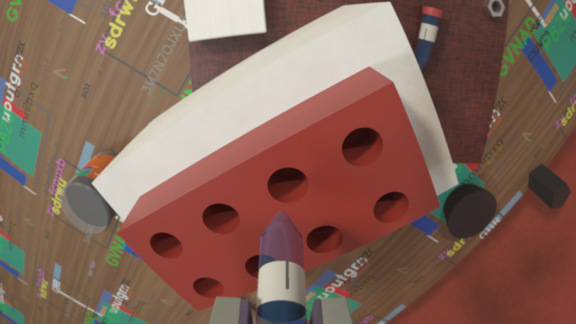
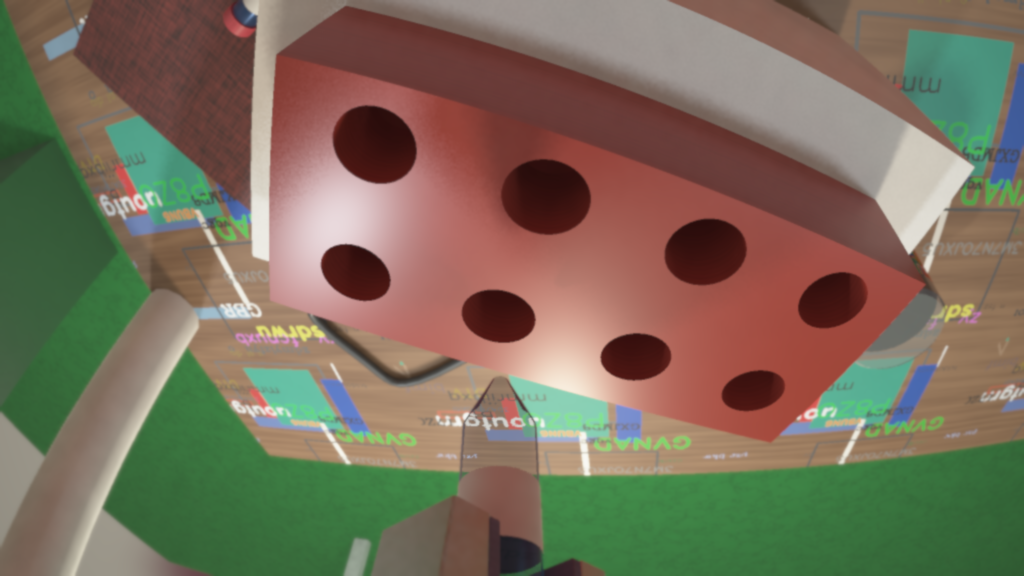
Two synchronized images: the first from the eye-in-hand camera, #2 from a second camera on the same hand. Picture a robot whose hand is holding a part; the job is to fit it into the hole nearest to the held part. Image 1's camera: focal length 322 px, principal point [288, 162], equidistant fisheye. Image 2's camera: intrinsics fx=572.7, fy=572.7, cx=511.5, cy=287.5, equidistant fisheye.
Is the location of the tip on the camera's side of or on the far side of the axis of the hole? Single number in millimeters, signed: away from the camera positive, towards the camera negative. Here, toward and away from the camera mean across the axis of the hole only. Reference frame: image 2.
0.6
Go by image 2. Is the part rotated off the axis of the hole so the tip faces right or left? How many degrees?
7° left
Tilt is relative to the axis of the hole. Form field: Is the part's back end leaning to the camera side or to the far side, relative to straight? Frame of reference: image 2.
The back end leans 7° to the camera side.
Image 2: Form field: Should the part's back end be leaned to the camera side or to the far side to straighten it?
The back end should be leaned 7° to the far side.
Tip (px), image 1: [281, 213]
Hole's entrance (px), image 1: [288, 185]
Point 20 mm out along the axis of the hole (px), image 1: [289, 211]
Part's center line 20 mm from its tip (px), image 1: [281, 253]
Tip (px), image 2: [500, 382]
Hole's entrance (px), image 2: [498, 317]
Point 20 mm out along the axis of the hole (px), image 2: [485, 379]
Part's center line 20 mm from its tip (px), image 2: [499, 452]
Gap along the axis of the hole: 19.5 mm
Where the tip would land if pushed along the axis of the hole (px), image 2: [511, 321]
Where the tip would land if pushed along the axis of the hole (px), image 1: [281, 188]
